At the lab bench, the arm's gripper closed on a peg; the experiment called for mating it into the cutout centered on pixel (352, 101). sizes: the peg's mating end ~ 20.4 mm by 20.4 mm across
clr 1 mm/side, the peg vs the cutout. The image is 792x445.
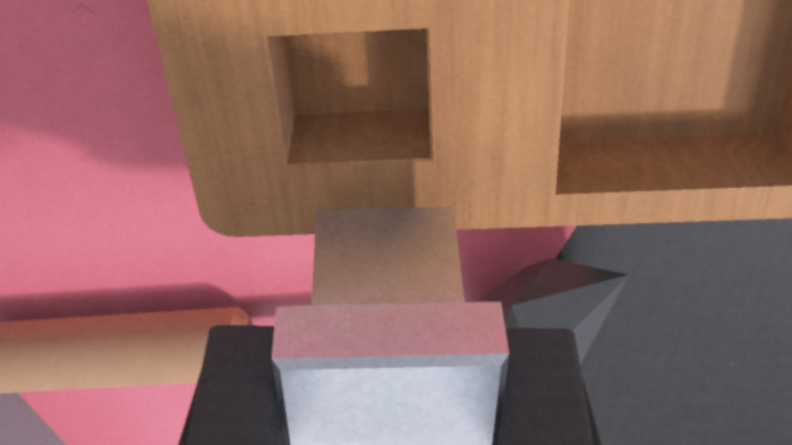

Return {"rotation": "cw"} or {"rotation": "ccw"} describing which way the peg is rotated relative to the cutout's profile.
{"rotation": "cw"}
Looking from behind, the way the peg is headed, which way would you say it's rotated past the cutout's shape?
Clockwise.
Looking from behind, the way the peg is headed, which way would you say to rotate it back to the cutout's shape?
Counterclockwise.
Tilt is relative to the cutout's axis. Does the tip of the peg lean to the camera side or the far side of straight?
It leans to the camera side, by 3°.
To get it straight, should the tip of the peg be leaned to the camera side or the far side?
Lean it 3° to the far side.
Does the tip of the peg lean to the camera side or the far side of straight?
It leans to the camera side, by 3°.
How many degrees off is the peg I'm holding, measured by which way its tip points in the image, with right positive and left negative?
-2°
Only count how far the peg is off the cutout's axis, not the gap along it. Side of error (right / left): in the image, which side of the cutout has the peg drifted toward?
Right
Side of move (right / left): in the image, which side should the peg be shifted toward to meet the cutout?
Left
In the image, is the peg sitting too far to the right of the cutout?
Yes
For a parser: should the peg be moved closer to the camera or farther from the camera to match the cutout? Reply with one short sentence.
It should be moved closer to the camera.
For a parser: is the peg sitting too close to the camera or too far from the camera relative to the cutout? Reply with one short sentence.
It is too far from the camera.
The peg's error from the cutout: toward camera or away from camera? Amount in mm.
Away from camera, 23.3 mm.
